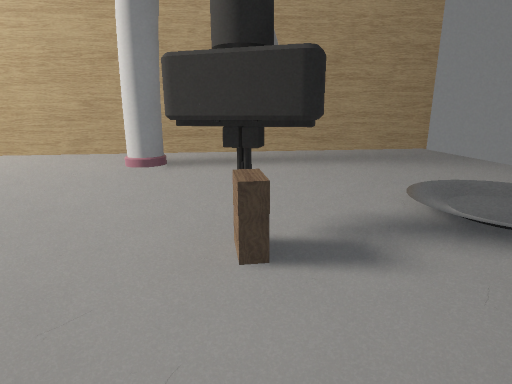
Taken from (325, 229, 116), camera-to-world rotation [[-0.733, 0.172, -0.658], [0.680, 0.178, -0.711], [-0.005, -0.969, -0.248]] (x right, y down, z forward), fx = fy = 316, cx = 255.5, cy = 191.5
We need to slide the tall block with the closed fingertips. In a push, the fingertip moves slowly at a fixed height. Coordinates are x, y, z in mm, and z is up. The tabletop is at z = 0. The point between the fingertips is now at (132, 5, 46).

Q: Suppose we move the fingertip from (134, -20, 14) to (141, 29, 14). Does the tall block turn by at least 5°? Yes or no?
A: Yes
